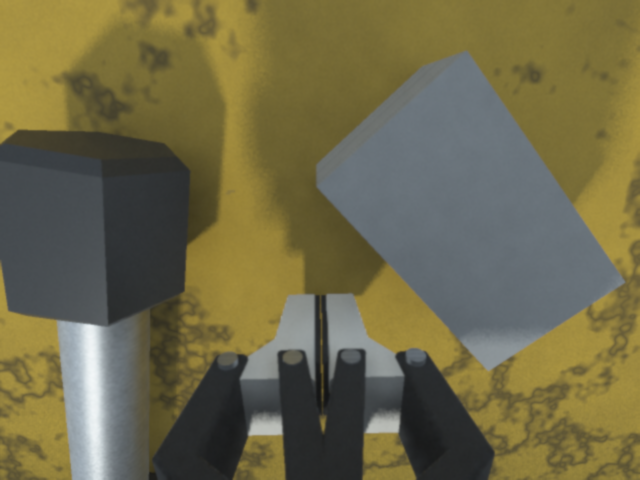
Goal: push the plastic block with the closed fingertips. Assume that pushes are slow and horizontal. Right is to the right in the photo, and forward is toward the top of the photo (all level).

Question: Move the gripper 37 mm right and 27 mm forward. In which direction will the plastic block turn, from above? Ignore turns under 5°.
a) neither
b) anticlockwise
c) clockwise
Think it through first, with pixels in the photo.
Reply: The push goes from (321, 318) to (445, 239).
In the photo, it goes mostly right.
The center of mass is at (454, 217). Projected to the push's height, it's at (451, 214).
The push's line passes below the center of mass.
Pushing right, below the center of mass, turns it counterclockwise.
Answer: b
